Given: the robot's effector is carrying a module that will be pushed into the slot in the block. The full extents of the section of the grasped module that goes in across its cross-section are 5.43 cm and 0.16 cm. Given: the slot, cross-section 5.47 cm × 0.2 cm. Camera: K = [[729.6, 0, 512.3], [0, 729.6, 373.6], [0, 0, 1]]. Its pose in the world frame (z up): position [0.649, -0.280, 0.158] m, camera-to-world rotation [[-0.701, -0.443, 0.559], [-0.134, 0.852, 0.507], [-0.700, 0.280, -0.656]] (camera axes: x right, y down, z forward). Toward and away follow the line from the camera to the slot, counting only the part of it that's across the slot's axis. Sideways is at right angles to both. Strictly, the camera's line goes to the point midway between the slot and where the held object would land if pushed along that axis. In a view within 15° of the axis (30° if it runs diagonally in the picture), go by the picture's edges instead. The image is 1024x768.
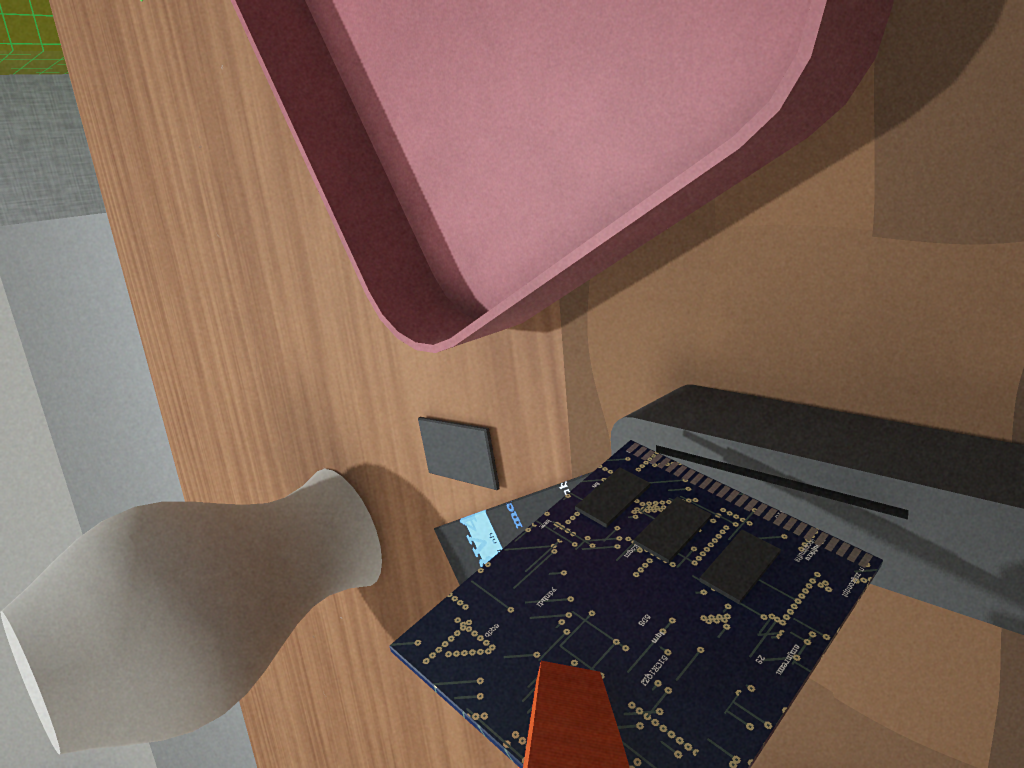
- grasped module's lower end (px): (742, 495)
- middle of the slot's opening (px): (766, 477)
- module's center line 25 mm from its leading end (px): (673, 571)
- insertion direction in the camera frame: [0.70, -0.28, 0.66]
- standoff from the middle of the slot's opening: 9.6 mm
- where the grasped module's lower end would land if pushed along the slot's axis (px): (765, 477)
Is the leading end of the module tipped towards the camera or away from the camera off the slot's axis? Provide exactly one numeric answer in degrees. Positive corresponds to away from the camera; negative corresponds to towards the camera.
-9
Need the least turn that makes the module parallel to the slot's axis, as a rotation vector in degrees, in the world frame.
[11, 3, 0]
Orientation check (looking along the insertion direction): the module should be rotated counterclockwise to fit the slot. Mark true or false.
True
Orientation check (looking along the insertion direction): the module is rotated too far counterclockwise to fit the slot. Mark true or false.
False
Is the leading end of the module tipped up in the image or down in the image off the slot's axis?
up
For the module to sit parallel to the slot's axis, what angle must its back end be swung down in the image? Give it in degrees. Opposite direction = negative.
-6
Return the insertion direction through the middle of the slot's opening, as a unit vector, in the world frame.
[0.00, 0.00, -1.00]
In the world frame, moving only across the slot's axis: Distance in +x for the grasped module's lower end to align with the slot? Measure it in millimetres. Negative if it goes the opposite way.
-0.2
